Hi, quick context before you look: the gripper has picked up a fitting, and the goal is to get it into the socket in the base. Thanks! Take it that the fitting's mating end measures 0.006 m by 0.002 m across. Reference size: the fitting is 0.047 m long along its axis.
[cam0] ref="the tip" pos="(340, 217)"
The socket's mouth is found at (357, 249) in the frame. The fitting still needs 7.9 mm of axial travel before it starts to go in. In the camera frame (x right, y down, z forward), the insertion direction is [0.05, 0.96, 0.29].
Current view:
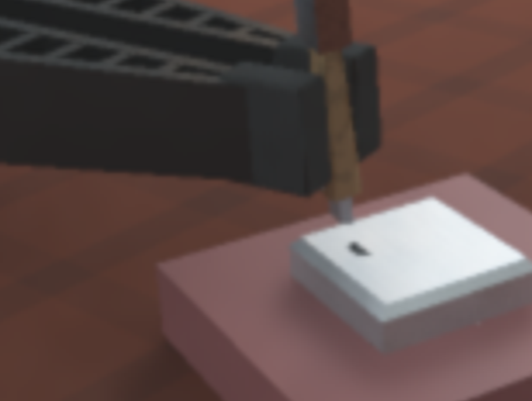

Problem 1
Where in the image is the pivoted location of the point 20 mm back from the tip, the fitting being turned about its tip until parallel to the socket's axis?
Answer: (333, 104)
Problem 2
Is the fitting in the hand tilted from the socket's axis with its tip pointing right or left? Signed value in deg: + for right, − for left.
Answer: 1
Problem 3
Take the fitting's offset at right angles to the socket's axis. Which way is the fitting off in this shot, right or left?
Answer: It's off to the left.
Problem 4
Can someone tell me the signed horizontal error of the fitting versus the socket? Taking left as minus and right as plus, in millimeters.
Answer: -2.5 mm
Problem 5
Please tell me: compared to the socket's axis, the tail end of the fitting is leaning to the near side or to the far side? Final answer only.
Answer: Near side
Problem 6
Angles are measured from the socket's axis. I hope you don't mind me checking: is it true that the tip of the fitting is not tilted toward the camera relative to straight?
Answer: Yes
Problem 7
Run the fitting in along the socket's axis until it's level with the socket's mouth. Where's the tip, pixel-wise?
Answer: (343, 260)
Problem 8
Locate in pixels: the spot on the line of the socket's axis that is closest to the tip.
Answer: (355, 207)
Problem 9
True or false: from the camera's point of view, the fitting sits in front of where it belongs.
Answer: True
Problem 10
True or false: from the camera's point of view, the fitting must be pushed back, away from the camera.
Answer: True
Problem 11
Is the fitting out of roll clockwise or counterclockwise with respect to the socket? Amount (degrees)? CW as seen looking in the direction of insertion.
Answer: Can't tell exactly from this view: somewhere between 25° clockwise and 19° counterclockwise. A closer look or another angle would help.
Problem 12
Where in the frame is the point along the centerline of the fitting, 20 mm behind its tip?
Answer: (331, 114)
